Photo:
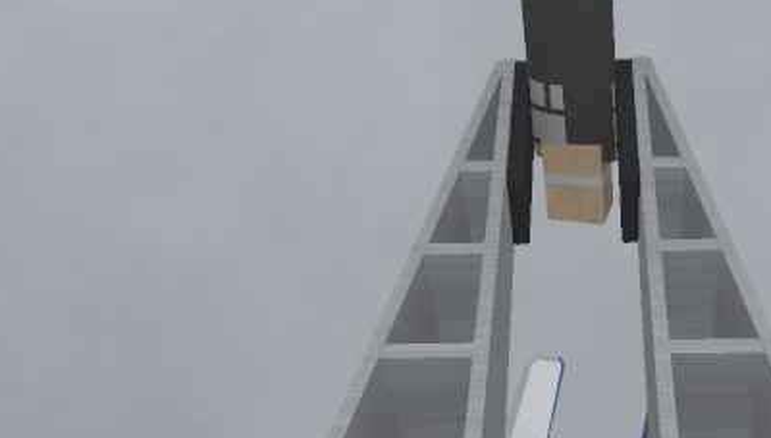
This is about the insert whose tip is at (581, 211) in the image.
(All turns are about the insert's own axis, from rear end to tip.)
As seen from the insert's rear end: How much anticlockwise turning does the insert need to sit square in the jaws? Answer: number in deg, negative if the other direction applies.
14.6

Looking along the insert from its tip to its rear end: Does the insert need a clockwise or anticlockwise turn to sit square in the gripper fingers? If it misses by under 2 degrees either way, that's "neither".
clockwise
